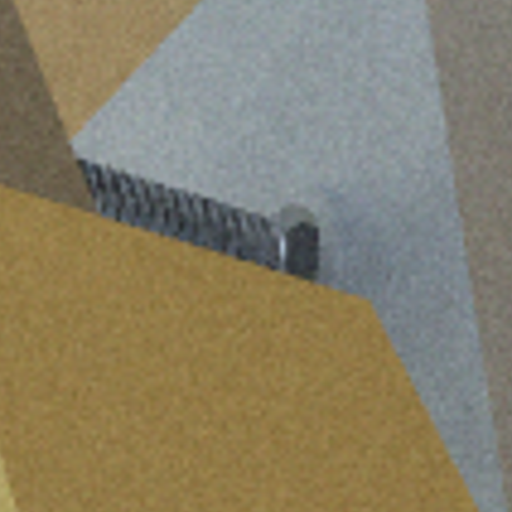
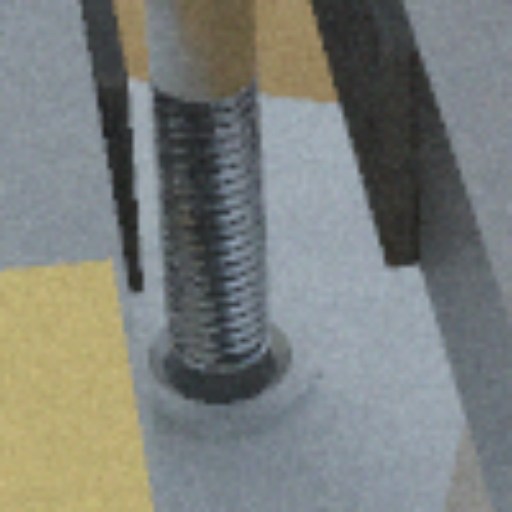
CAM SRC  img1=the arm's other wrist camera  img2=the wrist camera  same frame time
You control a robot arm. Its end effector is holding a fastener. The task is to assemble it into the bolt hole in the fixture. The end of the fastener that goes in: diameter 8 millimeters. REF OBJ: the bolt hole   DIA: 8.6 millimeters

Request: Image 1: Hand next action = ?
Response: It's lined up and straight, so push it straight in.
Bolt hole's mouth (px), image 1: (278, 272)
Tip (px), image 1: (260, 267)
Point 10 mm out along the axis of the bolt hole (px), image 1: (162, 236)
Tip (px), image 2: (218, 339)
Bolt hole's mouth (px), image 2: (219, 354)
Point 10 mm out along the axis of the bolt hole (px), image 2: (213, 253)
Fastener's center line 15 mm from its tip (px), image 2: (209, 184)
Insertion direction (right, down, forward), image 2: [0.11, 0.85, 0.51]
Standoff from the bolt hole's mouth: 2 mm
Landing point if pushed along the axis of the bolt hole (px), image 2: (219, 355)
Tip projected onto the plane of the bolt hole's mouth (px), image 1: (278, 273)
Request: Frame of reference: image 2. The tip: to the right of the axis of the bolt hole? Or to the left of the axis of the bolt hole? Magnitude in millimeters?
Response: 0 mm
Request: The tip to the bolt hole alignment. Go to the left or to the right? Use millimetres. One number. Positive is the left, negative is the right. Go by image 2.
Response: 0
